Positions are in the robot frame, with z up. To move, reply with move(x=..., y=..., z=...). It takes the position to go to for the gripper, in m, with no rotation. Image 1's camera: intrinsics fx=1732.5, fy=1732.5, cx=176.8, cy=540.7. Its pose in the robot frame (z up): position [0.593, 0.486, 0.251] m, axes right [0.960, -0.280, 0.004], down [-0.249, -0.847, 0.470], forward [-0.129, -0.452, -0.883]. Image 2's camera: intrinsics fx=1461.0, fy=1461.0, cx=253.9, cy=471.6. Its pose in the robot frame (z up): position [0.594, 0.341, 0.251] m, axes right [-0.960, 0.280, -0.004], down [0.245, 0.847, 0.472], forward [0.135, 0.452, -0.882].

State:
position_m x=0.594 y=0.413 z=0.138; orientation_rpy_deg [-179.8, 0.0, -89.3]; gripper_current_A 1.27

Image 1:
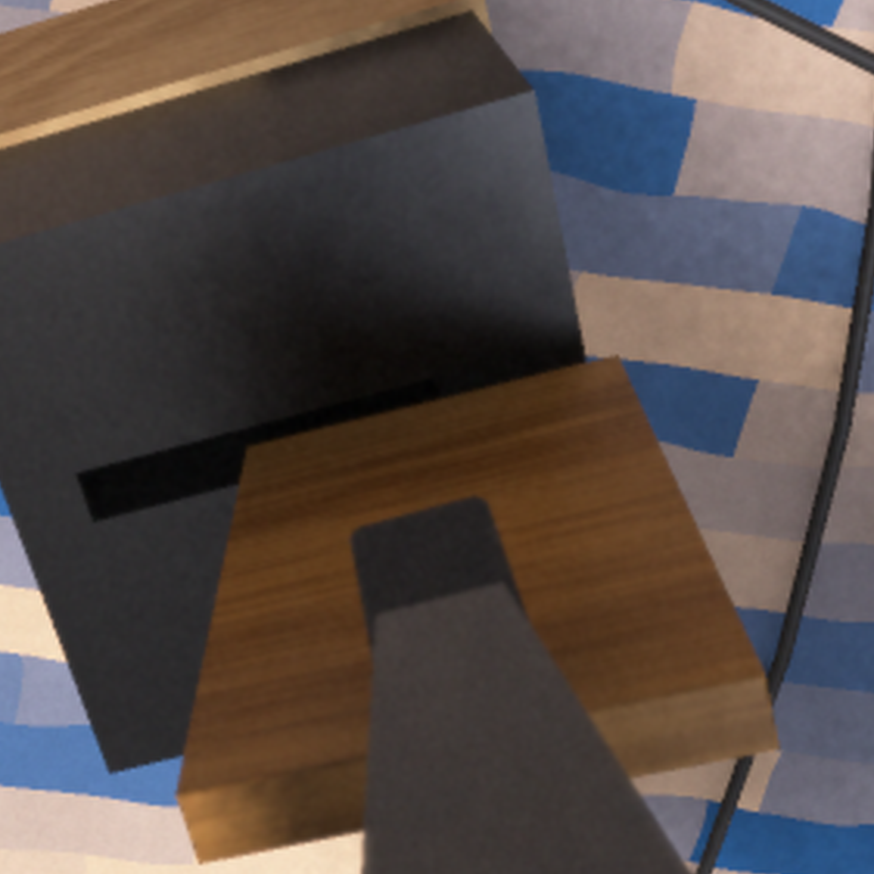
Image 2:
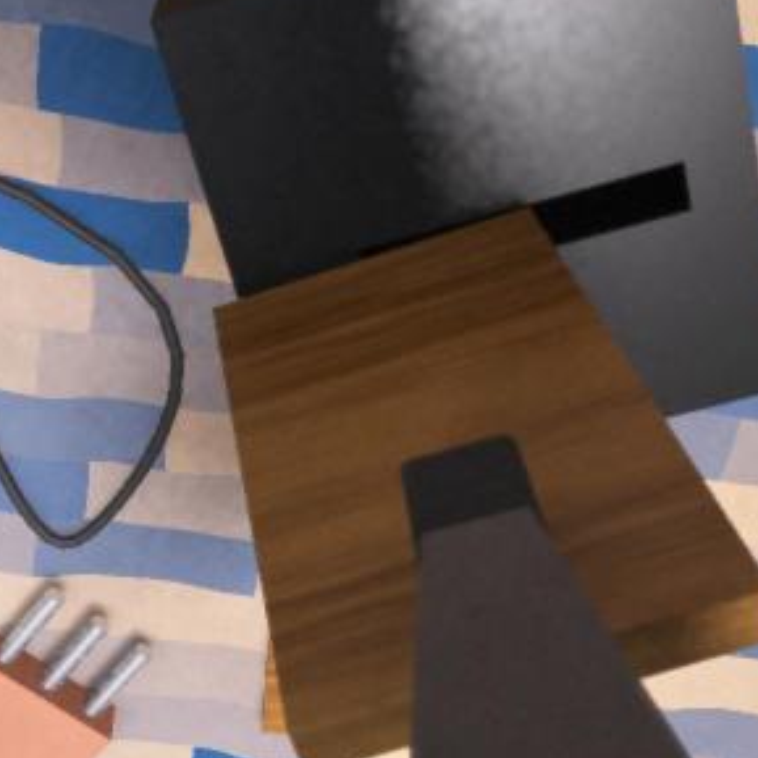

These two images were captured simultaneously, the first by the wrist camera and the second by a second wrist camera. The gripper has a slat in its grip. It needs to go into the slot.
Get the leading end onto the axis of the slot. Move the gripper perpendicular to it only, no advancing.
move(x=0.575, y=0.414, z=0.138)
